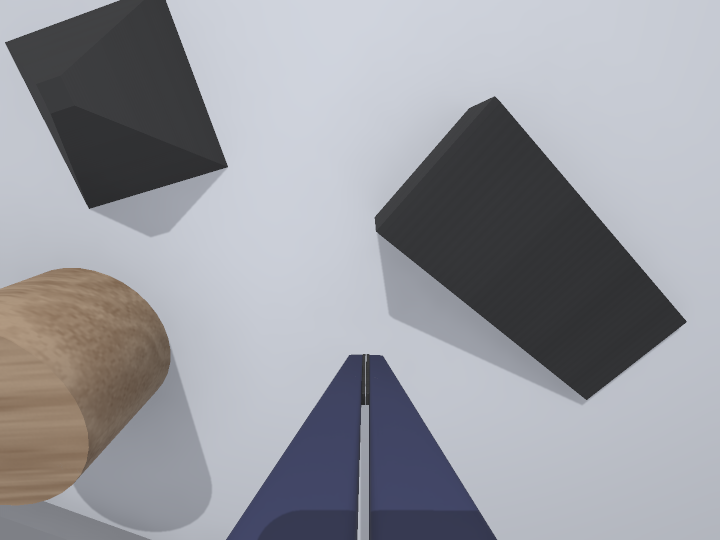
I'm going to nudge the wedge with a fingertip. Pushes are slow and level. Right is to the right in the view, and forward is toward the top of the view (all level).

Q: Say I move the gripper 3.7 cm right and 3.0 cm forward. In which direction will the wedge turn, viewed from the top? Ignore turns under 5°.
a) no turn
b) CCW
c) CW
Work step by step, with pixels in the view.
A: The push goes from [365, 359] to [485, 278].
In the view, it goes mostly right.
The center of mass is at [514, 250]. Projected to the push's height, it's at [521, 254].
The push's line passes through the center of mass.
Pushing right, through the center of mass, slides it with almost no turn.
Answer: a
